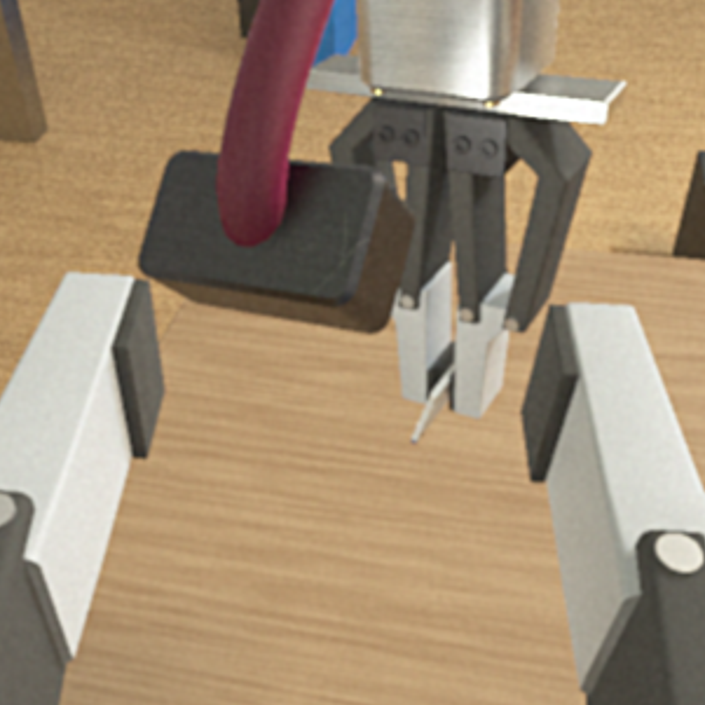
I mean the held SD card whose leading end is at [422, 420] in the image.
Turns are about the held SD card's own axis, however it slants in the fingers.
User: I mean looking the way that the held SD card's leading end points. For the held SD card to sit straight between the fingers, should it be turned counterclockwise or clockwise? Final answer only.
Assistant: clockwise

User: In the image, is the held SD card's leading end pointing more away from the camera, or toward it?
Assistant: toward

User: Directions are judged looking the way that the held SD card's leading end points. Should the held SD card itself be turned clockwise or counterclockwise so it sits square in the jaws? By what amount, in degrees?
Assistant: 19° clockwise

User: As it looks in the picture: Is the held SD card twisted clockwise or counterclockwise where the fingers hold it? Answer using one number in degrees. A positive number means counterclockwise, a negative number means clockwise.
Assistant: -19

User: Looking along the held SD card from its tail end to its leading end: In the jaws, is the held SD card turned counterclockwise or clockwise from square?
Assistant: counterclockwise
